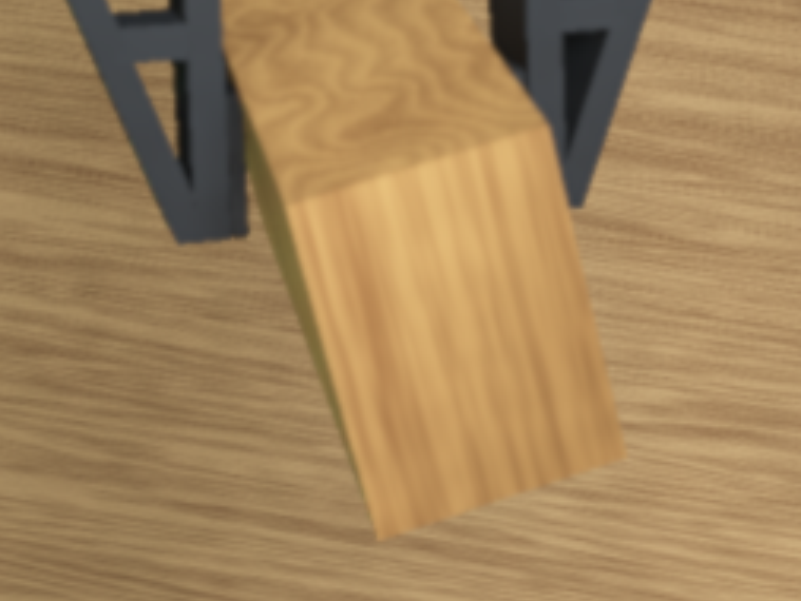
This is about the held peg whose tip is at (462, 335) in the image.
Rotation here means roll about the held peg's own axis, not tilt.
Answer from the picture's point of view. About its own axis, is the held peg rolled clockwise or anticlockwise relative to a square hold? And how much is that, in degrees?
anticlockwise, 13 degrees
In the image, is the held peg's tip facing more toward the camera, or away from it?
toward
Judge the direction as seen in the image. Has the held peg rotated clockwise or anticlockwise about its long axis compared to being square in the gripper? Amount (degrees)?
anticlockwise, 13 degrees
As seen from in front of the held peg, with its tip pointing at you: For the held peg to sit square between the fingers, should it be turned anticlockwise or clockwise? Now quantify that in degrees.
clockwise, 13 degrees
